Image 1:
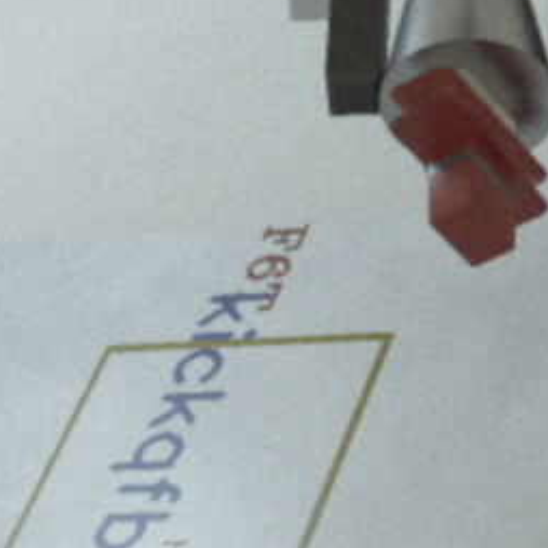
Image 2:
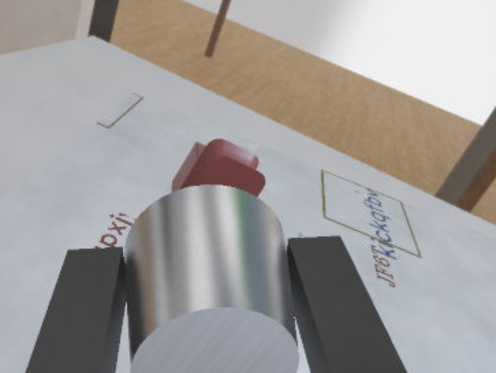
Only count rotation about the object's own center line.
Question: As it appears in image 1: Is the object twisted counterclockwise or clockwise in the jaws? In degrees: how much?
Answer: 30 degrees counterclockwise
